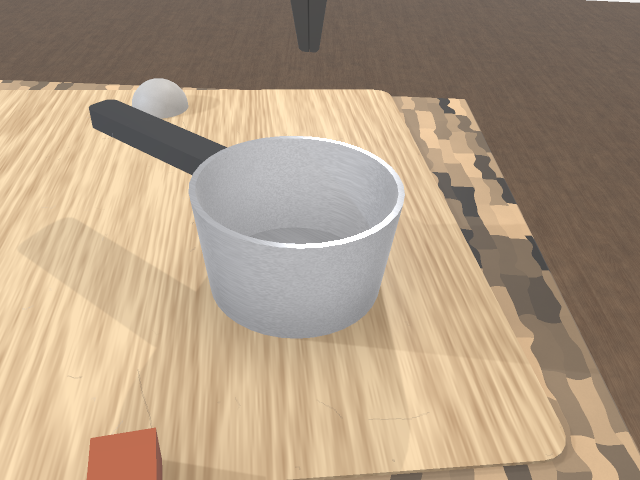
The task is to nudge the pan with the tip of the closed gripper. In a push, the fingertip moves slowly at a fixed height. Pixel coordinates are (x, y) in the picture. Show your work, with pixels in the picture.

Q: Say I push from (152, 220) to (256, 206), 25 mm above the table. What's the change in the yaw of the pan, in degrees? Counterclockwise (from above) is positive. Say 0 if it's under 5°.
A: Center of mass: (285, 236)
Looking along the push, its line passes 39 mm left of the center of mass.
Pushing on the left turns it clockwise.
Answer: -14
